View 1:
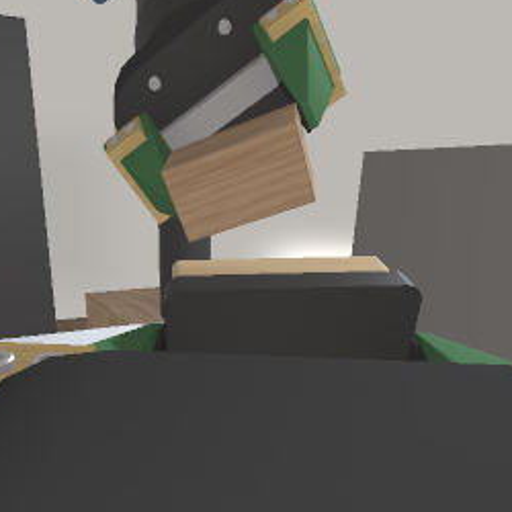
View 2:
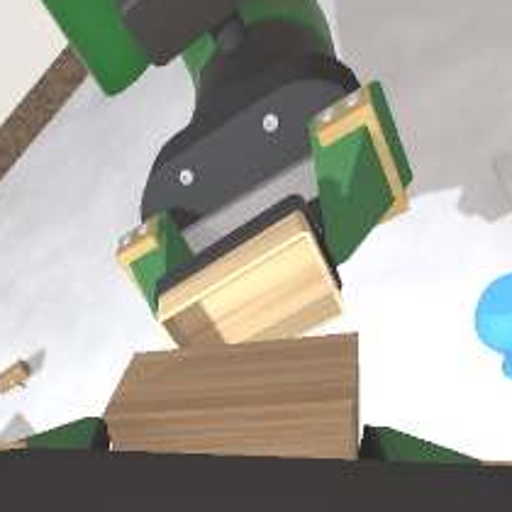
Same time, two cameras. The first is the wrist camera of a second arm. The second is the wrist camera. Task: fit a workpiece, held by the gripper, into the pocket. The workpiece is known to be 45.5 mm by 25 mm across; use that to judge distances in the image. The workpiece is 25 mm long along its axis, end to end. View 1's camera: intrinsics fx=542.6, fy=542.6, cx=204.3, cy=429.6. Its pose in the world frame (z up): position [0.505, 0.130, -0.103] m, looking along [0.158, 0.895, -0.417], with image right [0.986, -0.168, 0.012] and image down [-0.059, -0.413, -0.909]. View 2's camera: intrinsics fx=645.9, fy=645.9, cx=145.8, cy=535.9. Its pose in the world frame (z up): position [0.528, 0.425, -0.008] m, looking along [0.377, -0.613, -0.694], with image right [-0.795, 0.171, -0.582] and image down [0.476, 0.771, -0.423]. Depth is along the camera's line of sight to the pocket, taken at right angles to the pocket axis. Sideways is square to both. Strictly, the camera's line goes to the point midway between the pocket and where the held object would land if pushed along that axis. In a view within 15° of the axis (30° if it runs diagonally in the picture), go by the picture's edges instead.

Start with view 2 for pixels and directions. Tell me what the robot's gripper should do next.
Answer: Tilt the workpiece's back end 12° right and 5° to the far side, pivoting on its leading end. Roll it 20° counterclockwise, as seen from its back end. Move the workpiece 3 mm right and 18 mm to the far side. Then push it straight in.

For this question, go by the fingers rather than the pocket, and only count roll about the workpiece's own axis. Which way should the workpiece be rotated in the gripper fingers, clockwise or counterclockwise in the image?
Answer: Clockwise

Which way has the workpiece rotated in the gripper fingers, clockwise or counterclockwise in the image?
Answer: Counterclockwise

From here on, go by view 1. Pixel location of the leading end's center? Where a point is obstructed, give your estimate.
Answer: [238, 187]

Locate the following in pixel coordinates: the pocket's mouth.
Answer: [273, 316]

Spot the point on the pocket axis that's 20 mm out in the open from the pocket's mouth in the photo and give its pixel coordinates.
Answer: [262, 287]

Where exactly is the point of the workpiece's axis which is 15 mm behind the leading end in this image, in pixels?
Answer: [241, 172]

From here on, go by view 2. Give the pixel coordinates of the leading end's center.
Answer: [248, 394]

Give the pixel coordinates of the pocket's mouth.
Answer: [250, 317]

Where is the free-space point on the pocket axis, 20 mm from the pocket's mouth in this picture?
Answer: [255, 353]

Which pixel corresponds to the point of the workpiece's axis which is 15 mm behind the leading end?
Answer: [237, 435]

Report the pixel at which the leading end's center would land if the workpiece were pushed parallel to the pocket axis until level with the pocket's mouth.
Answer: [231, 262]

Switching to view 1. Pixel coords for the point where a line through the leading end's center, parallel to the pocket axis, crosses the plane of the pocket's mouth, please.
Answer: [263, 245]
